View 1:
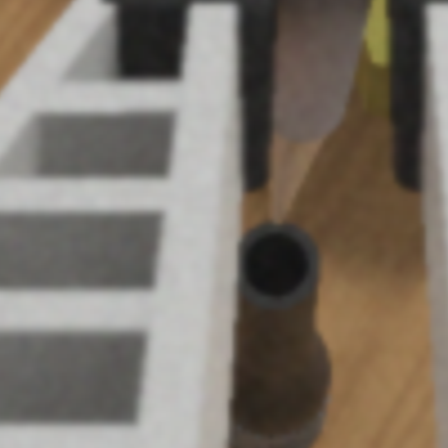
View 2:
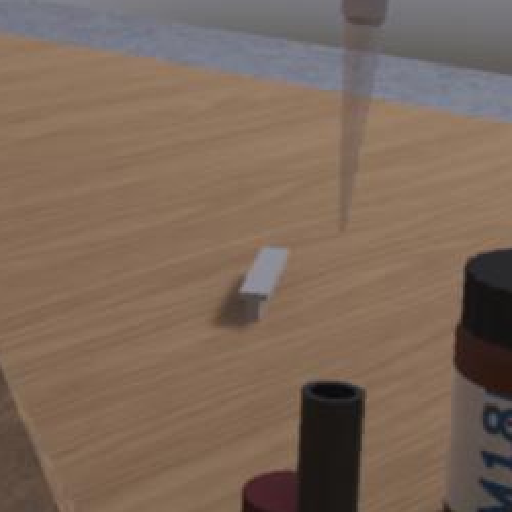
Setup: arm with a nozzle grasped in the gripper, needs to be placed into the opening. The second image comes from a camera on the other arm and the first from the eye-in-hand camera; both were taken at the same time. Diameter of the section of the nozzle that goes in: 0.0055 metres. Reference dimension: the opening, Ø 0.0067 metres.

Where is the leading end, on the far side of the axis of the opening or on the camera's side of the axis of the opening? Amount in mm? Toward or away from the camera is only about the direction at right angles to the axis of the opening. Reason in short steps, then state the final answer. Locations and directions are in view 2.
View 2: leading end at (341, 231), opening at (333, 391)
View 1: leading end at (277, 217), opening at (275, 264)
Let g be the gap along the axis, d the offset away from view 2's camera, and s the offset to the right in view 2
s ≈ -0.1 mm
In view 2 it looks 22.2 mm out along the axis: 0.94 g + 0.34 d = 22.2
In view 1 it looks 4.2 mm out along the axis: 0.27 g + 0.96 d + 0.05 s = 4.2
Solving: g = 24.5 mm, d = -2.5 mm
So: Camera's side, 2.5 mm
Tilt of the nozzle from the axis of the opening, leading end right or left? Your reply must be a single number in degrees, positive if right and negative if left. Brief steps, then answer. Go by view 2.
Leading end at (341, 231)
30 mm back along its center line: (364, 22)
If it were straight, that would be at (353, 20)
The difference has a component of 10.8 px right
At about 7.26 px/mm, that's 10.8 / 7.26 = 1.5 mm
Its tail end leans asin(1.5 / 30) = 3° that way, so its leading end points left
So: -3
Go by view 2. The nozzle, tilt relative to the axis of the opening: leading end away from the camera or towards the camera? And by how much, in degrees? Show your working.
If it were straight, the nozzle would be seen about 75° from end-on
It's seen about 75° from end-on
Its tail end leans 75 - 75 = 0°
So: 0 deg
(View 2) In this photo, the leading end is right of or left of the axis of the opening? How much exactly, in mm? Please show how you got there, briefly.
Leading end at (341, 231), opening at (333, 391)
Gap along the axis ≈ 24.5 mm
Pushed straight in, it lands at (332, 397)
Its miss has a component of 0.7 px left
Scale that way ≈ 6.98 px/mm
Offset = 0.7 / 6.98 = 0.1 mm
So: Left, 0.1 mm
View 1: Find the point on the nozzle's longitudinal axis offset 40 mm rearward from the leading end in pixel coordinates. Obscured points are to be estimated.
(310, 58)
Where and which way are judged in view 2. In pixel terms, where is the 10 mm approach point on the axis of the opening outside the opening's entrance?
(337, 324)
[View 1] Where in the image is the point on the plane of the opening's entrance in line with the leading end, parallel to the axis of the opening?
(275, 289)
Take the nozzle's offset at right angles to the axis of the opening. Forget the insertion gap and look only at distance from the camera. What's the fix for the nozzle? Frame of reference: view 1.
Move it away from the camera.
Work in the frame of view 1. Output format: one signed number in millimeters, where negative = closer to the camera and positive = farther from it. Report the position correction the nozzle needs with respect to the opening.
2.6
